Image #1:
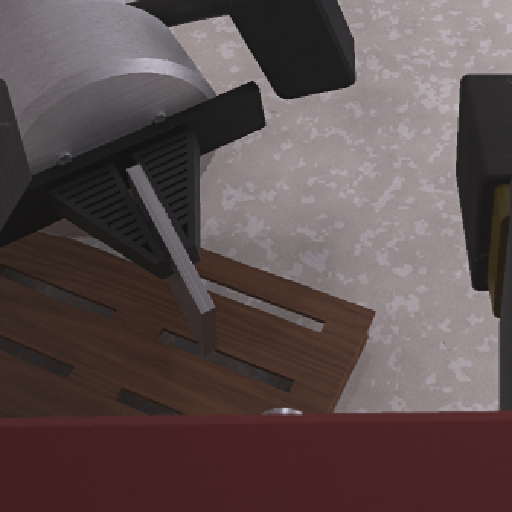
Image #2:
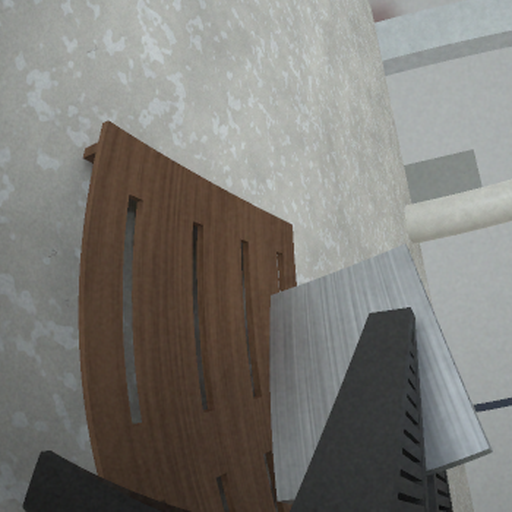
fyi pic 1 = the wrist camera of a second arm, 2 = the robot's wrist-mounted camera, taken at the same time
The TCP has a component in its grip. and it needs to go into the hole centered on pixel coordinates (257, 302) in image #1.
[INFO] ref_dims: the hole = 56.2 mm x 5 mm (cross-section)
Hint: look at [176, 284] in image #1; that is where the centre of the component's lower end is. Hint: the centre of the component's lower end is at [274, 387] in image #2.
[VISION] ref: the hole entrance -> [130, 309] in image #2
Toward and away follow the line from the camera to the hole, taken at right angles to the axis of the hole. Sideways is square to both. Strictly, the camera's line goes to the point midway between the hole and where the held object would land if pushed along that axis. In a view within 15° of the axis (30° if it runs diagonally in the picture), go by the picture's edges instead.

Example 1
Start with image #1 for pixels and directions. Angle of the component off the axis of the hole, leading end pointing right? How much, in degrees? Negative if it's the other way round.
-6
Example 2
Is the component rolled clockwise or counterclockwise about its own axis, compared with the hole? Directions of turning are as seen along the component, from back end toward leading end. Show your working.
Across its leading end, its midline runs from [169, 287] to [182, 281]
Matched to the hole, that would run from [172, 290] to [179, 278]
So it's rolled about 34° clockwise
Answer: Clockwise
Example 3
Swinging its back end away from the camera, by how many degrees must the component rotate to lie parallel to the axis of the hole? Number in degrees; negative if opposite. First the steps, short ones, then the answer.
If it were straight, the component would be seen about 36° from end-on
It's seen about 22° from end-on
Its back end leans 36 - 22 = 14° towards the camera, so its leading end points away from the camera
Answer: 14
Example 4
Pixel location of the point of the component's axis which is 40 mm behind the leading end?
[169, 235]
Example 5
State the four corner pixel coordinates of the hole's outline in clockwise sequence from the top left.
[198, 273], [325, 321], [320, 332], [191, 283]
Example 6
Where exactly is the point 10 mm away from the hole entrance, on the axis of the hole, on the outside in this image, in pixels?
[253, 288]
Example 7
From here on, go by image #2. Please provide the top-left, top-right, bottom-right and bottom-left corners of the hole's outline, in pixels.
[129, 194], [143, 200], [148, 424], [132, 427]
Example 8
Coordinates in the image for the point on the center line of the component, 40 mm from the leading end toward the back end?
[440, 332]
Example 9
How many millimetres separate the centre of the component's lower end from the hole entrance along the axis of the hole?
28.3 mm
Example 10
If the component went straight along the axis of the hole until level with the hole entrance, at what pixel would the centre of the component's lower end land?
[186, 380]
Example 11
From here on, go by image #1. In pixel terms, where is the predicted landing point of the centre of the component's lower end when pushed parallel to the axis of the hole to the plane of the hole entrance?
[191, 325]
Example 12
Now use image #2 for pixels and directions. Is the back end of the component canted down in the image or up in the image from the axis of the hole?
Up
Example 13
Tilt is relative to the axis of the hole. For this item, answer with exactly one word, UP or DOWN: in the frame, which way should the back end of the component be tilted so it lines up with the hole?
DOWN
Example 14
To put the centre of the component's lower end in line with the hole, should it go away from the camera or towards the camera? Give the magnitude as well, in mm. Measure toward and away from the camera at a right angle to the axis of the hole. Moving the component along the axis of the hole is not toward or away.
Towards, 19.2 mm
